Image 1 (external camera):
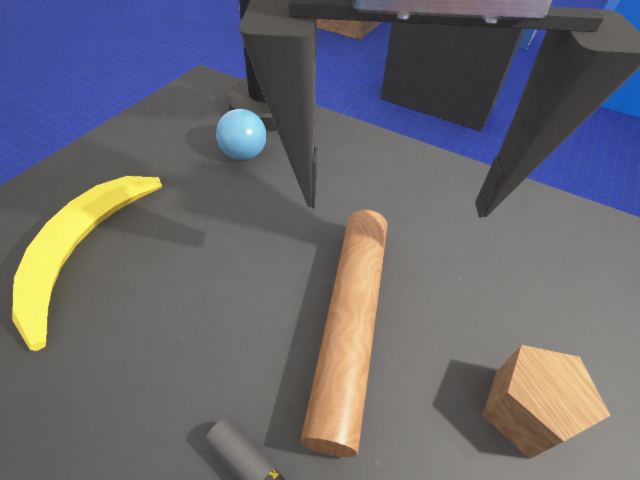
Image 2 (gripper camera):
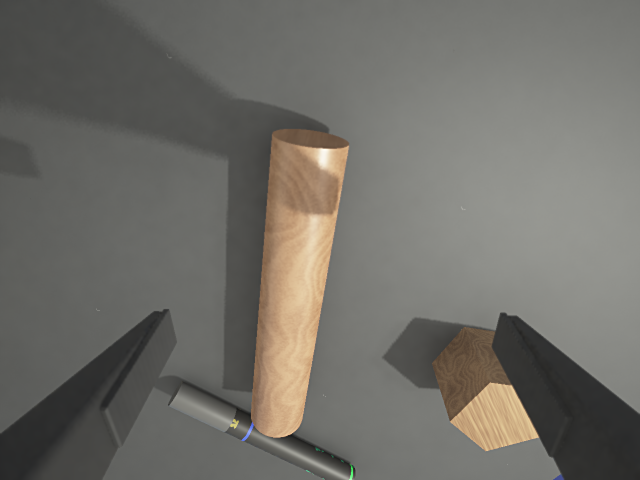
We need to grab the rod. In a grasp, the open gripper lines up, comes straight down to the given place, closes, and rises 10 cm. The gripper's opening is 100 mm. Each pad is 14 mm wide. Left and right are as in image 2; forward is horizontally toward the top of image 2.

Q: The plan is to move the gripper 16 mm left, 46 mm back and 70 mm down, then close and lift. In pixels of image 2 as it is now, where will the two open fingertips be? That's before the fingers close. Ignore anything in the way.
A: (209, 306) and (396, 308)

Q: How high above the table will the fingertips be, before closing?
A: 12 mm

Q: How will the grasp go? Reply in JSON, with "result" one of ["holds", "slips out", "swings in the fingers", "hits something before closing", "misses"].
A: {"result": "holds"}

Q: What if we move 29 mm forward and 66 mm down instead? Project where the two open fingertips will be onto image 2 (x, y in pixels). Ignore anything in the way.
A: (218, 173) and (450, 173)

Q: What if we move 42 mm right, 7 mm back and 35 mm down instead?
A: (311, 284) and (563, 286)

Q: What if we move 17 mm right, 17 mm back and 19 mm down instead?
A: (245, 329) and (512, 333)

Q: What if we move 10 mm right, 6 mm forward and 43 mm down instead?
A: (235, 246) and (484, 247)

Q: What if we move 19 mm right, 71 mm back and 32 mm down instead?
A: (264, 399) and (477, 403)

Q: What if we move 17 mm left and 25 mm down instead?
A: (154, 280) and (422, 282)

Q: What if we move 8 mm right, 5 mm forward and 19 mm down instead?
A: (212, 279) and (498, 282)
